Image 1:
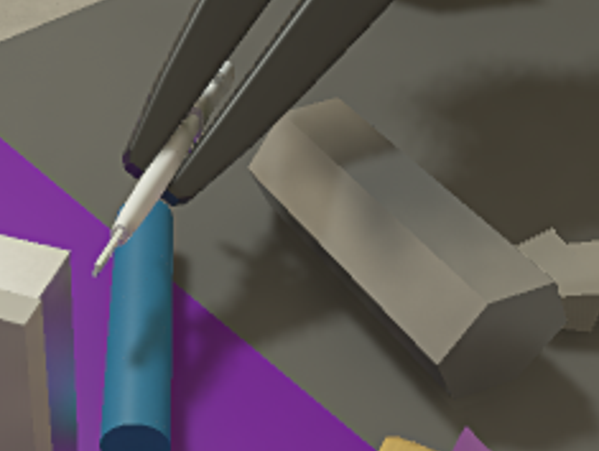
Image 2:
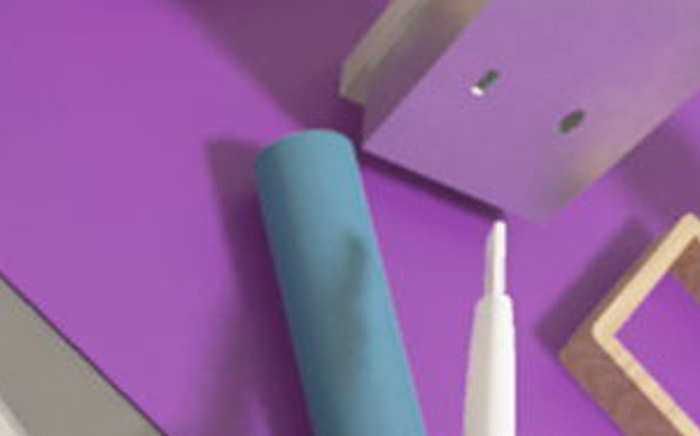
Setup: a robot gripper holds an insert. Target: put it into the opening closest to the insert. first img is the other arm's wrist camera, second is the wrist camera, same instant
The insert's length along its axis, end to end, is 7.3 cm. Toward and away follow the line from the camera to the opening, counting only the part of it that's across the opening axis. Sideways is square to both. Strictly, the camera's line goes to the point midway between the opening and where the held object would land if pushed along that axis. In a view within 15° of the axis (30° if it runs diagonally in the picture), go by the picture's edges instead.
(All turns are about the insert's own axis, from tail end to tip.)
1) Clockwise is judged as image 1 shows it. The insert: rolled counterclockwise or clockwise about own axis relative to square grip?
counterclockwise
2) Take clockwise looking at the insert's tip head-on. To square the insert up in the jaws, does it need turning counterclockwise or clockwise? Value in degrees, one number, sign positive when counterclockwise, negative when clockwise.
-16
